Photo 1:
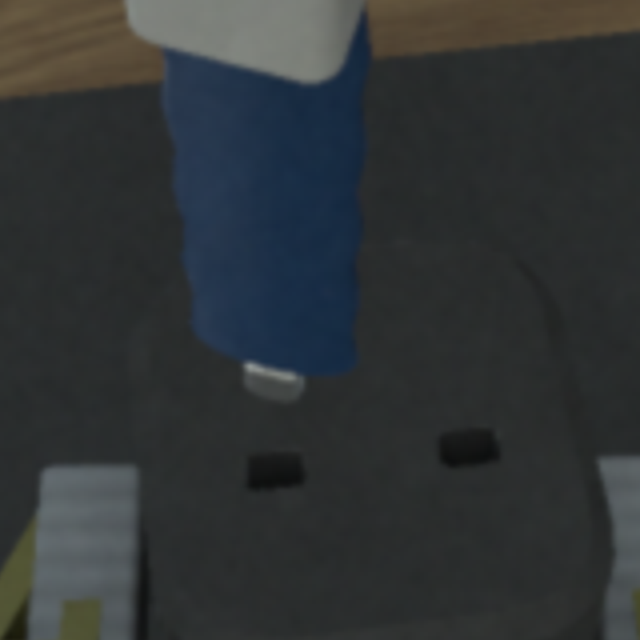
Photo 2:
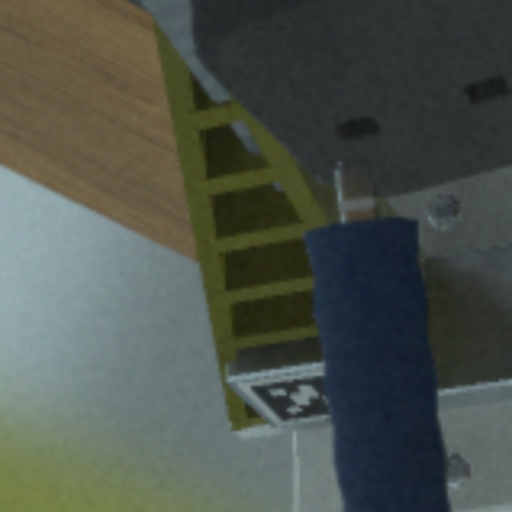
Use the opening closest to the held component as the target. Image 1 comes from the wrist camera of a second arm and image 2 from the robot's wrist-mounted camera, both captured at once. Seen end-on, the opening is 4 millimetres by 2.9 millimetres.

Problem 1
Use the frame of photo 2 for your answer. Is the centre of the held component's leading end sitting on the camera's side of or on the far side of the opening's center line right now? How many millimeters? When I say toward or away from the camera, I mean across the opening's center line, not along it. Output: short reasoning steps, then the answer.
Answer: Photo 2: tip at [352, 159], opening at [357, 129]
Photo 1: tip at [276, 388], opening at [274, 469]
Let g be the gap along the axis, d the offset away from photo 2's camera, and s the offset to the right in photo 2
s ≈ -0.6 mm
In photo 2 it looks 2.5 mm out along the axis: 0.87 g + 0.5 d = 2.5
In photo 1 it looks 5.1 mm out along the axis: 0.58 g - 0.76 d - 0.31 s = 5.1
Solving: g = 4.6 mm, d = -3.0 mm
So: 3.0 mm to the camera's side

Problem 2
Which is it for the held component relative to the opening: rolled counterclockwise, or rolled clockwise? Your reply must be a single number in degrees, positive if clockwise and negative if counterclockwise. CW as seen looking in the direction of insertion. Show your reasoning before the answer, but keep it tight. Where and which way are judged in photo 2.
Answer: Across its tip, its midline runs from [340, 161] to [365, 158]
Matched to the opening, that would run from [341, 163] to [364, 156]
So it's rolled about 24° clockwise
So: +24

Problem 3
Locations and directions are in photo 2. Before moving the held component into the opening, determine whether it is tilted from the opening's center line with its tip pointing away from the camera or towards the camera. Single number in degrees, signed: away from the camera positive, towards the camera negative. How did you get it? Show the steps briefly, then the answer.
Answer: Tip at [352, 159]
20 mm back along its center line: [380, 382]
If it were straight, that would be at [364, 374]
The difference has a component of 11.3 px away from the camera
At about 4.19 px/mm, that's 11.3 / 4.19 = 2.7 mm
Its back end leans asin(2.7 / 20) = 8° that way, so its tip points towards the camera
So: -8

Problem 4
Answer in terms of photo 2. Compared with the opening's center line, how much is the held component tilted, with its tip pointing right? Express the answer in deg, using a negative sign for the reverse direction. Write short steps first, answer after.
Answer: Tip at [352, 159]
20 mm back along its center line: [380, 382]
If it were straight, that would be at [364, 374]
The difference has a component of 15.6 px right
At about 10.8 px/mm, that's 15.6 / 10.8 = 1.4 mm
Its back end leans asin(1.4 / 20) = 4° that way, so its tip points left
So: -4
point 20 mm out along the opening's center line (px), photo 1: [256, 263]
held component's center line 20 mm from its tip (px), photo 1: [268, 206]
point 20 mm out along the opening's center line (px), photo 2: [369, 338]
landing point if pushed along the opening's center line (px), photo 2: [350, 110]
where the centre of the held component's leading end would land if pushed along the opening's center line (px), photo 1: [279, 431]
